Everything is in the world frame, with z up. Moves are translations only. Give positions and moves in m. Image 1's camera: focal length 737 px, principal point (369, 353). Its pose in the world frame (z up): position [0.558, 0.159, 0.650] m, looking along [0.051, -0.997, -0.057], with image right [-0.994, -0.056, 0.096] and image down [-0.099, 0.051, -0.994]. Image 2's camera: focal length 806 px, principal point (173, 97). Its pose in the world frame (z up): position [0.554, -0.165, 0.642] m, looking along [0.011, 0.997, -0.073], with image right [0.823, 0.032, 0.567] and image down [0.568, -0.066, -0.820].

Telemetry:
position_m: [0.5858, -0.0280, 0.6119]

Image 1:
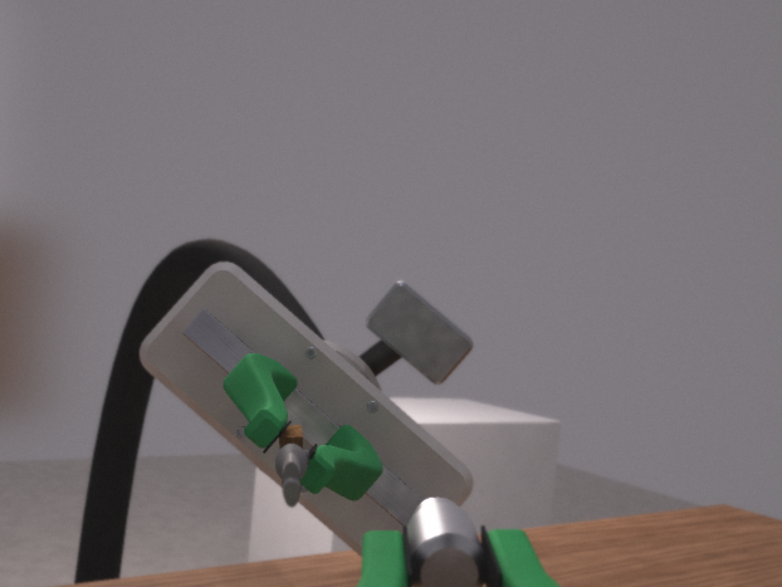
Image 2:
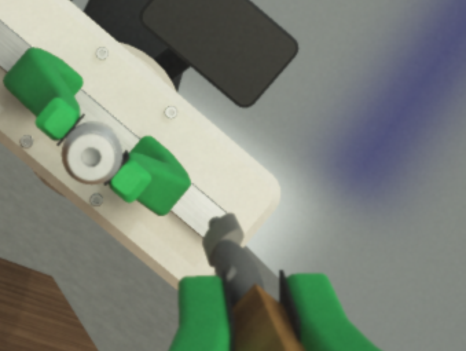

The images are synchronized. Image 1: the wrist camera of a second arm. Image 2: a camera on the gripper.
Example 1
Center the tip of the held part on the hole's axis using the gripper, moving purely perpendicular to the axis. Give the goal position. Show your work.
Now at [0.5858, -0.0280, 0.6119]
Move by [-0.0306, -0.0023, -0.0033]
x: 0.5858 - 0.0306 = 0.5552
y: -0.0280 - 0.0023 = -0.0303
z: 0.6119 - 0.0033 = 0.6086
=> [0.5552, -0.0303, 0.6086]
